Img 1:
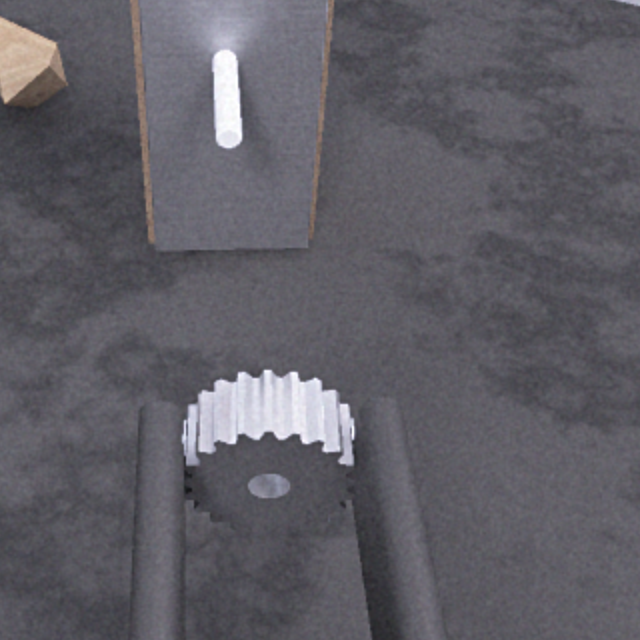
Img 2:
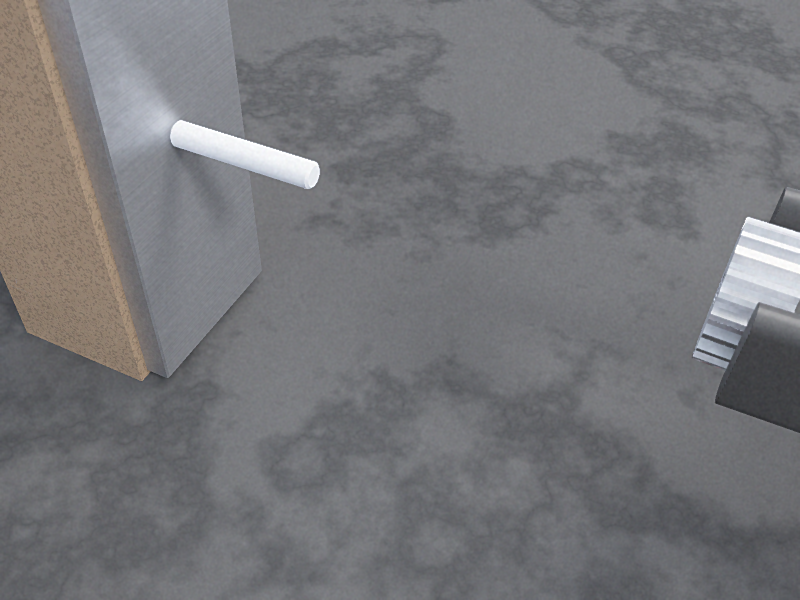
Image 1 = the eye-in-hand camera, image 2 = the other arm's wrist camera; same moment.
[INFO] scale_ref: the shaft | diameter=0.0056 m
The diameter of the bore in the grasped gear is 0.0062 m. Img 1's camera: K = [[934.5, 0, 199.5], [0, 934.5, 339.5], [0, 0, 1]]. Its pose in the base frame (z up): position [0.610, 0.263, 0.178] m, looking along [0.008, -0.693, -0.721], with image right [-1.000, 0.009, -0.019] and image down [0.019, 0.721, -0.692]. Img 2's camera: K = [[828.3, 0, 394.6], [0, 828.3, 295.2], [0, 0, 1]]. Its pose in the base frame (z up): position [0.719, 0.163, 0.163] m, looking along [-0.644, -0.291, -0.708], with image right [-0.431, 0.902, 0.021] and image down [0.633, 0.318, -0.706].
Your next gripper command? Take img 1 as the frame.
Swing the grasped gear's rear end 3 degrees right, pivoting on its leading end. Shift the grasped gear 4 mm left. Then slide it straight on.
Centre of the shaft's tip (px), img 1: (228, 139)
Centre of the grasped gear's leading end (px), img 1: (268, 425)
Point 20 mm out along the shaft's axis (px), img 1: (231, 196)
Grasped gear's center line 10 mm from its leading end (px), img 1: (269, 478)
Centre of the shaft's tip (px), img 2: (314, 176)
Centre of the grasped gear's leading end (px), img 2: (719, 288)
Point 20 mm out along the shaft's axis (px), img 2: (404, 205)
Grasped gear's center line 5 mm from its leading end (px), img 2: (748, 298)
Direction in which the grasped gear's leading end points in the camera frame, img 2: [-0.88, -0.35, 0.32]
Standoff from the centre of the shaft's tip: 79 mm
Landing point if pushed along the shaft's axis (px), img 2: (323, 165)
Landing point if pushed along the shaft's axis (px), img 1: (246, 137)
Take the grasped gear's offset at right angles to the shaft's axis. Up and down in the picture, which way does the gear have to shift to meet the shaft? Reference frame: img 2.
Down
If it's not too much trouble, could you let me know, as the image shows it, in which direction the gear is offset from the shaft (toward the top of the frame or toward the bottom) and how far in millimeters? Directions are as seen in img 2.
Toward the top of the frame, 3 mm
